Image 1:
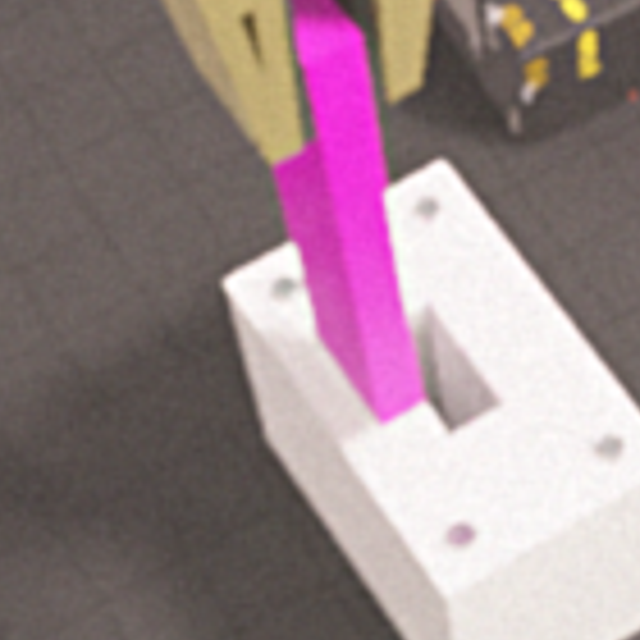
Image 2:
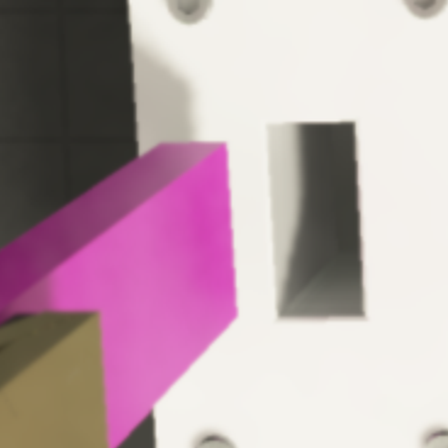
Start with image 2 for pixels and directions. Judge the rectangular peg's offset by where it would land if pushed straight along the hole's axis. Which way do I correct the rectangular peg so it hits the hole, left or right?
right
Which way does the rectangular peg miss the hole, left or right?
left
